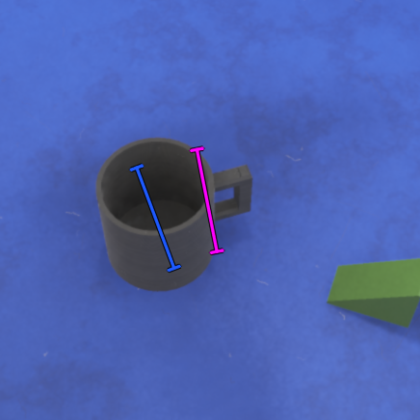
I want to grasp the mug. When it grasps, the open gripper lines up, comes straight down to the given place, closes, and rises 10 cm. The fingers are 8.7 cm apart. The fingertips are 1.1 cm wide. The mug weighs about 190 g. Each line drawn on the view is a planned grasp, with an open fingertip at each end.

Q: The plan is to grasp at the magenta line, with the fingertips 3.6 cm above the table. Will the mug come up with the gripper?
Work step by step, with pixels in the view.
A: Open fingertips: (196, 149) and (216, 251)
Way in: clear.
The fingers overlap it by 4.1 cm from their tips.
Width at the pads: 3.5 cm
Once gripped, the pads press on it head-on.
Weight: about 190 g
Center of mass: (166, 218), 2.9 cm horizontally from the middle of where it's gripped
The pads can hold that.
Answer: Yes
